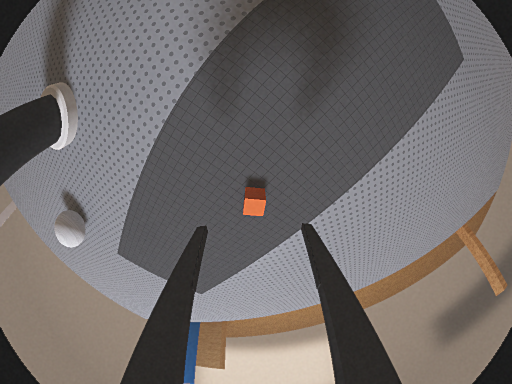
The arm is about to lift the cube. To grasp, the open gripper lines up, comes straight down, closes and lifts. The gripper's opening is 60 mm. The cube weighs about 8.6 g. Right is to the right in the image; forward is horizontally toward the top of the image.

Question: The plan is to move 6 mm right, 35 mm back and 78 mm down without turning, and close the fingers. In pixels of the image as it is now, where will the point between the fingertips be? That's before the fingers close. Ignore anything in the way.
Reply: (258, 198)

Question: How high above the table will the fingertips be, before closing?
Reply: 7 mm

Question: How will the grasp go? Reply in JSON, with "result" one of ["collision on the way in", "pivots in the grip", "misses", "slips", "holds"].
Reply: {"result": "holds"}
